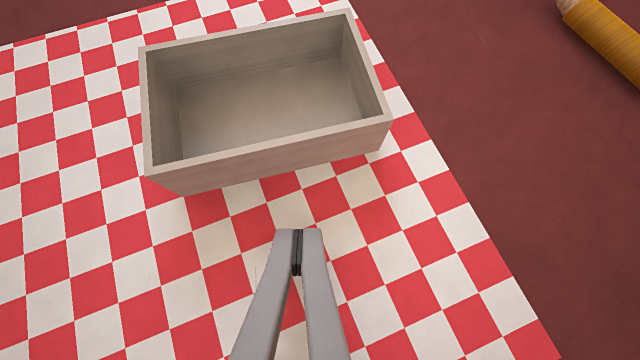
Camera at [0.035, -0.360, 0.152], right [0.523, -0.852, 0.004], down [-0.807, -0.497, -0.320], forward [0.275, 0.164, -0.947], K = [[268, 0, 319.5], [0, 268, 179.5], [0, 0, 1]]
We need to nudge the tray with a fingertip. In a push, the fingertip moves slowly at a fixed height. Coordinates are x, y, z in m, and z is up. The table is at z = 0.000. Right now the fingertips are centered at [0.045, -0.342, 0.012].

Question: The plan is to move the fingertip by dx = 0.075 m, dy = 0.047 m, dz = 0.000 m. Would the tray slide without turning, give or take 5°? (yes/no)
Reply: no

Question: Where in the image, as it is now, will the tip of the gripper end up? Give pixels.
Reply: [301, 90]

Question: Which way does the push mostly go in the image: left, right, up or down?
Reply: up

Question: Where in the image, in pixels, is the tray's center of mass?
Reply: [267, 107]

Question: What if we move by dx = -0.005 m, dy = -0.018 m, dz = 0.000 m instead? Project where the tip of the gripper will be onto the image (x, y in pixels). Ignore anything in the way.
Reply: [324, 261]

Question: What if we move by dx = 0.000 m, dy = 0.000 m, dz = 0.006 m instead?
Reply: [297, 233]

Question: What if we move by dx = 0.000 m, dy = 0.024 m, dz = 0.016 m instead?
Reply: [253, 203]
